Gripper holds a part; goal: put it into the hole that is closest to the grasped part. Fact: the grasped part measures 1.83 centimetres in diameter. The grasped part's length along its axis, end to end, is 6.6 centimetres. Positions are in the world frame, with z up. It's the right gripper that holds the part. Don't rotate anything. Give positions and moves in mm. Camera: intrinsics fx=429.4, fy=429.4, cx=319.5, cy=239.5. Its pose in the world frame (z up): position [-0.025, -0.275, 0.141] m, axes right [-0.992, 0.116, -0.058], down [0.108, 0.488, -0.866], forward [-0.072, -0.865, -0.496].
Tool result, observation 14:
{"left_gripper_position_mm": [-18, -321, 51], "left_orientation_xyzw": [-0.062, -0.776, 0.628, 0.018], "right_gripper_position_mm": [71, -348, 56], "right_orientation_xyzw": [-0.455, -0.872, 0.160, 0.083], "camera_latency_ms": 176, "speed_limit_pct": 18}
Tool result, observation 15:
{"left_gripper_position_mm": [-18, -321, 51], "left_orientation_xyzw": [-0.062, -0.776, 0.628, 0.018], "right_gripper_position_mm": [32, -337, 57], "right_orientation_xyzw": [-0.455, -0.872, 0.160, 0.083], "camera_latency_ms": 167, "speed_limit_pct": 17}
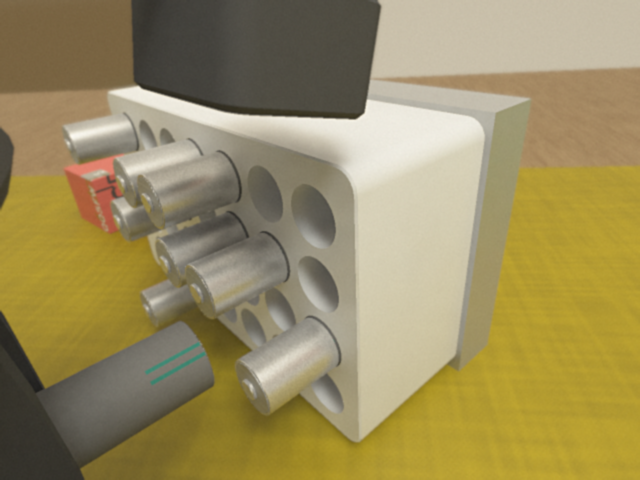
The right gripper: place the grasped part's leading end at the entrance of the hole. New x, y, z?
[-1, -360, 57]
